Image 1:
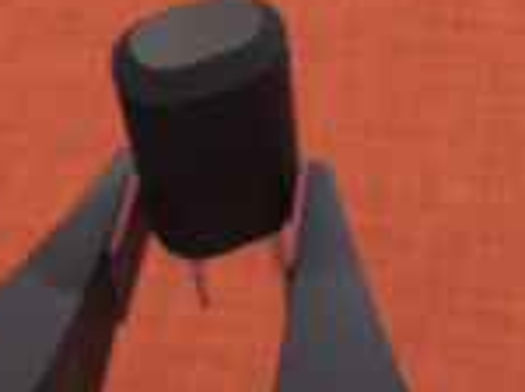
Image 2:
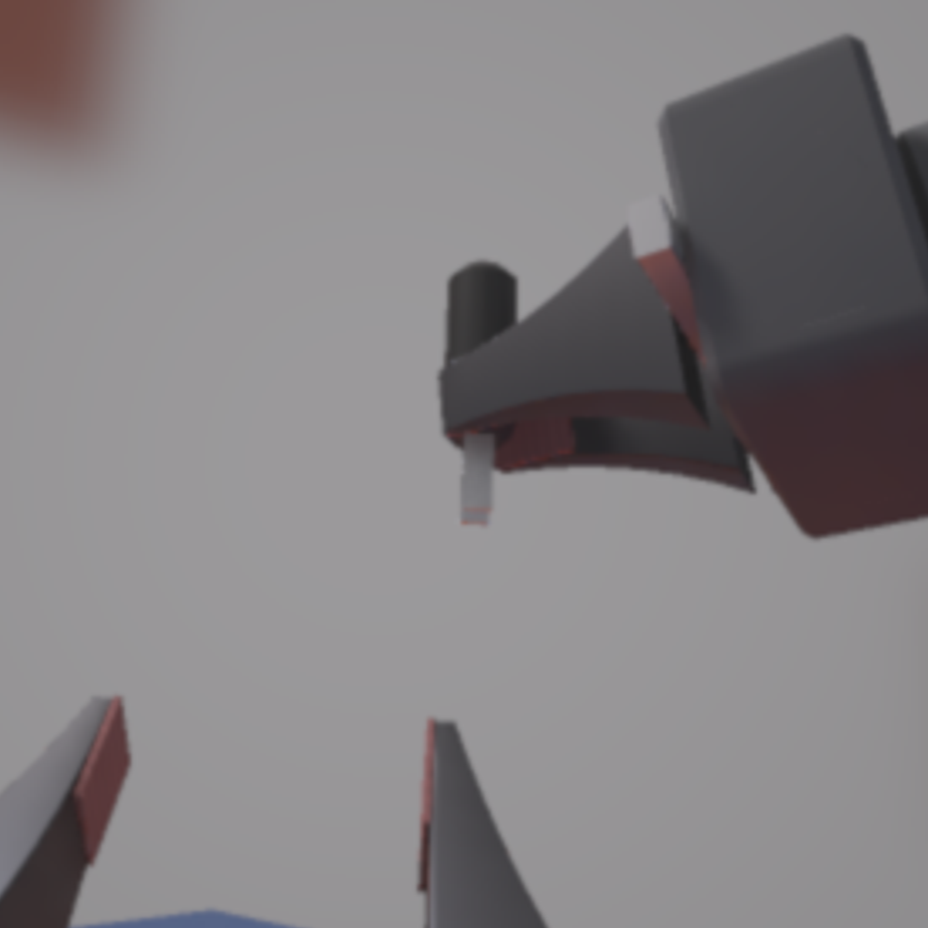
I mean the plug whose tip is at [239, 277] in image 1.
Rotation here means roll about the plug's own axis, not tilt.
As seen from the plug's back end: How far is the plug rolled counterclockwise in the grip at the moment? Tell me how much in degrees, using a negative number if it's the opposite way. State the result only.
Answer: 27
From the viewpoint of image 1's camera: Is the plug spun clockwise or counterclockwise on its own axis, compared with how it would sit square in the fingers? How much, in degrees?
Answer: Counterclockwise, 27 degrees
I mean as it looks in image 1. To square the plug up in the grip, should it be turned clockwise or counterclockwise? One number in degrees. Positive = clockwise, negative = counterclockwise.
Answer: 27
